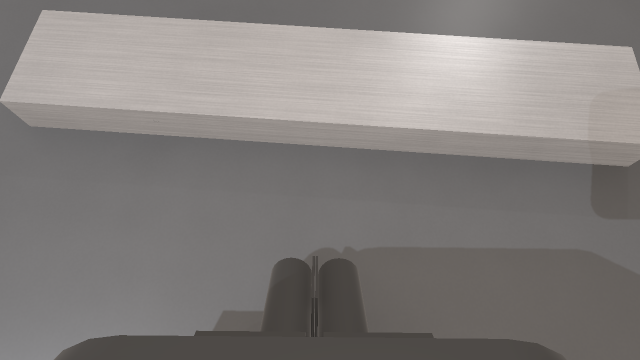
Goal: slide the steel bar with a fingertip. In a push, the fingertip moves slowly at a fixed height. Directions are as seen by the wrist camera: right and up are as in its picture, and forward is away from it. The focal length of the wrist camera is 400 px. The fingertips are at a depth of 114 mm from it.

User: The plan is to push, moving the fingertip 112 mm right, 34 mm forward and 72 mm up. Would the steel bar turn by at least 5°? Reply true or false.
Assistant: true

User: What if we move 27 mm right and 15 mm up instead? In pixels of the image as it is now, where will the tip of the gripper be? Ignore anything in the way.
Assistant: [408, 222]
